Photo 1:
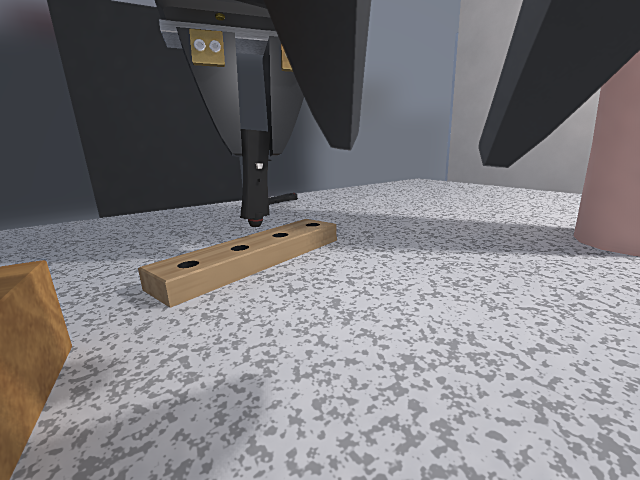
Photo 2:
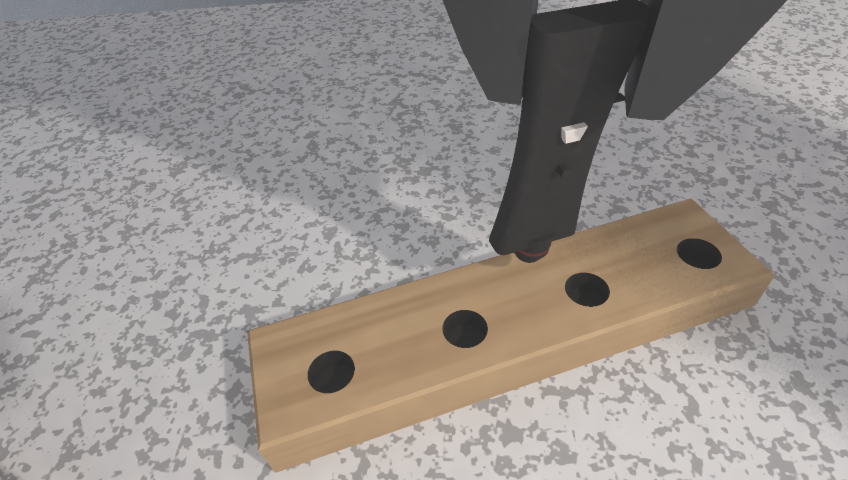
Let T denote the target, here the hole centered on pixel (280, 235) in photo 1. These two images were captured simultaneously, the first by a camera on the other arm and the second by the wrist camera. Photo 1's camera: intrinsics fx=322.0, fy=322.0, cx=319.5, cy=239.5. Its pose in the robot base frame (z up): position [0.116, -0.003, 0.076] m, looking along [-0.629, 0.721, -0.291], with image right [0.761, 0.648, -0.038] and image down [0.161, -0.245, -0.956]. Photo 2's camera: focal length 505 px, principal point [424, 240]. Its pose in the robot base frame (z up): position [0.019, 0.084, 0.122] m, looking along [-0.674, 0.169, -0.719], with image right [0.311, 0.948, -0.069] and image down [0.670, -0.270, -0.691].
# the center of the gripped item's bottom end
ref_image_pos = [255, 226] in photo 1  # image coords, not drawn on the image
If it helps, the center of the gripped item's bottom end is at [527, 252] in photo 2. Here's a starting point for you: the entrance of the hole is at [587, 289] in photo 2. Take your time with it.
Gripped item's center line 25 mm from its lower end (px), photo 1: [255, 189]
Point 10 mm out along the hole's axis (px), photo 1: [279, 221]
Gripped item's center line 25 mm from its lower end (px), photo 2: [547, 181]
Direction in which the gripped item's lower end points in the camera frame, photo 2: [-0.02, 0.66, 0.75]
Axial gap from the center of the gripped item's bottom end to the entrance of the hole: 7.8 mm
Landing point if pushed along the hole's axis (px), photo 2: [525, 271]
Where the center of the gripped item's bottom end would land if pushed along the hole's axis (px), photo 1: [256, 236]
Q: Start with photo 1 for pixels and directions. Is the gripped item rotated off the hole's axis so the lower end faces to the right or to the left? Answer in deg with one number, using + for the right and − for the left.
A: -6
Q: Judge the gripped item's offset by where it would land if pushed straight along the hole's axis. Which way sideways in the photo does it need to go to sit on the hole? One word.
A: right
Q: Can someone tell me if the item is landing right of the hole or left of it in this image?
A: It's landing left of it.
